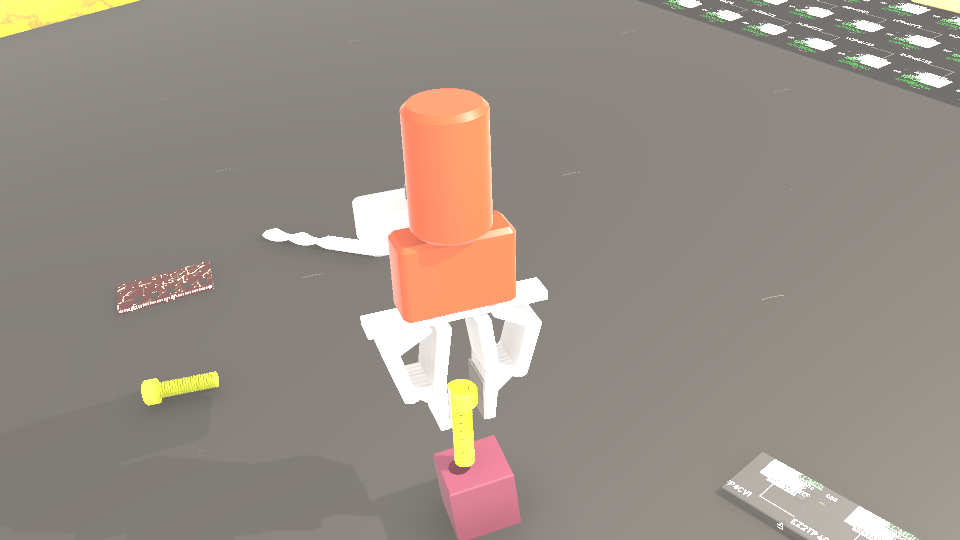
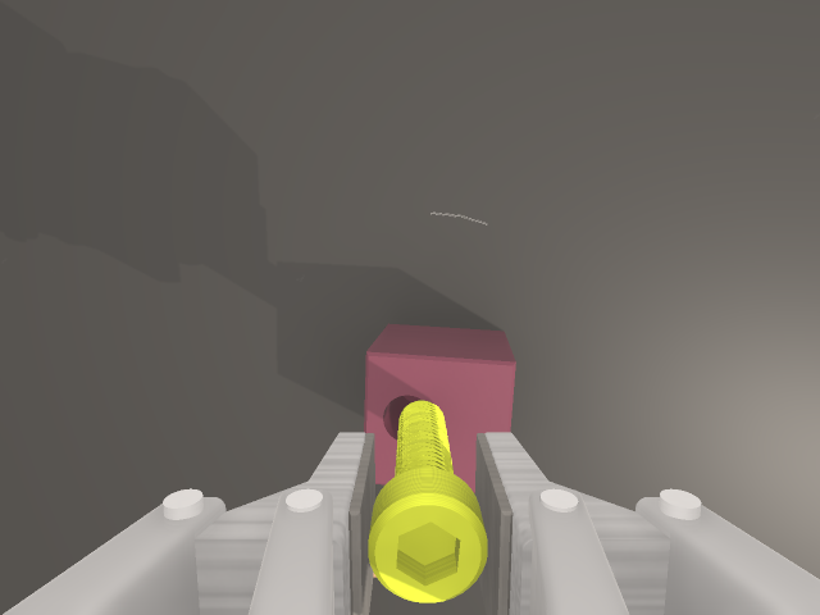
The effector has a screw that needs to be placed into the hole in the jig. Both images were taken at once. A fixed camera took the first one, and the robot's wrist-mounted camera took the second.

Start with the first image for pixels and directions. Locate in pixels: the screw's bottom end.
(464, 460)

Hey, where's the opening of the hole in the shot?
(459, 466)

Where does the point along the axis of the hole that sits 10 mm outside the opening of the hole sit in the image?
(457, 453)

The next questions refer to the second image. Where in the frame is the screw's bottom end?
(421, 421)

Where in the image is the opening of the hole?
(408, 419)

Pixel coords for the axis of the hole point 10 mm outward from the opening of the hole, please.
(403, 435)

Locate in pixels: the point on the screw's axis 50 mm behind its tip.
(427, 542)

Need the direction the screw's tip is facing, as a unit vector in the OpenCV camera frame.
[0.00, -0.16, 0.99]

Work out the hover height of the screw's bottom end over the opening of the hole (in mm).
2.3 mm

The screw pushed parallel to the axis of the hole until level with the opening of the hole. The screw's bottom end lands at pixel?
(422, 418)

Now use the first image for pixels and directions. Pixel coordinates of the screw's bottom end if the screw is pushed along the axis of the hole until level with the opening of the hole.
(465, 463)

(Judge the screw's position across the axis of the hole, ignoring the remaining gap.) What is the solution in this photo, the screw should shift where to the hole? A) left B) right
A

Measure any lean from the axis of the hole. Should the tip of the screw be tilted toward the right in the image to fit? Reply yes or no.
yes

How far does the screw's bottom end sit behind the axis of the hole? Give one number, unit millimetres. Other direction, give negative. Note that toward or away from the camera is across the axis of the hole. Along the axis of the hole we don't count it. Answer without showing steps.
+1.3

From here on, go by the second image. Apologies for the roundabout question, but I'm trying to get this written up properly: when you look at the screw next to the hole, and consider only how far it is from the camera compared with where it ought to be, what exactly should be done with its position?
Move it farther from the camera

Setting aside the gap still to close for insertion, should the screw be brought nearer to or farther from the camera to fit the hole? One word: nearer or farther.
farther

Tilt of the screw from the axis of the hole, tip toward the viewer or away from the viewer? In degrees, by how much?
away, 2°
